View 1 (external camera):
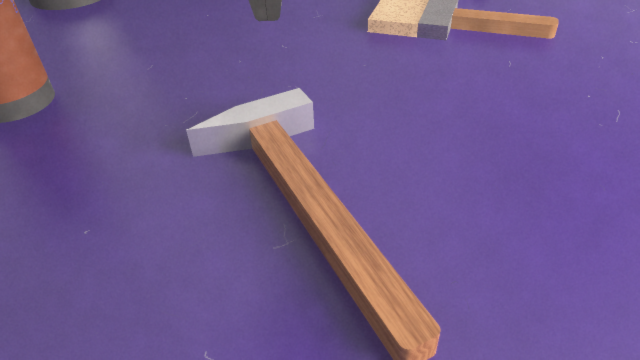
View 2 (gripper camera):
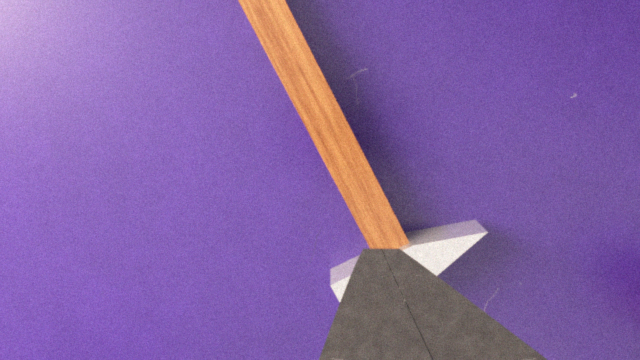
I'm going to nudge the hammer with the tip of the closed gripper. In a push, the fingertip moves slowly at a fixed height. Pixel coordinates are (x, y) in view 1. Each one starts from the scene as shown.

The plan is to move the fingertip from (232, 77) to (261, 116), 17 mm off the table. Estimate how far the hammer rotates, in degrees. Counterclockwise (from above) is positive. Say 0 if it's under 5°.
0

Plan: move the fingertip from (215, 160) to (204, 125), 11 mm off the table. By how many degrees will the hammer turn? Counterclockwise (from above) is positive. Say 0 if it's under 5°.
-24

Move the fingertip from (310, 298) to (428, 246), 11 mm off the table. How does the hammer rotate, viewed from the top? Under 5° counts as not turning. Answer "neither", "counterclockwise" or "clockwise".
counterclockwise

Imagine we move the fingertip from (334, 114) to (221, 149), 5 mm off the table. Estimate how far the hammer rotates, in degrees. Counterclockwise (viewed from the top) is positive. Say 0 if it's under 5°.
27

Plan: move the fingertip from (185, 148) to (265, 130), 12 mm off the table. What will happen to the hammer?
It slides along with almost no turn.

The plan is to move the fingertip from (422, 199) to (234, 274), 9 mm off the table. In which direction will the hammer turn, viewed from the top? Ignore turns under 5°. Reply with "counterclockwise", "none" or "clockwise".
clockwise

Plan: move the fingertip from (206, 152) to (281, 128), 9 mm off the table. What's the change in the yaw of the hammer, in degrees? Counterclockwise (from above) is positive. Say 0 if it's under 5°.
0

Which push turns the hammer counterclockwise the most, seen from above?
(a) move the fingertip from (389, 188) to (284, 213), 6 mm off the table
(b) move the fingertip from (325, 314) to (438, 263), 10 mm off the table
(b)
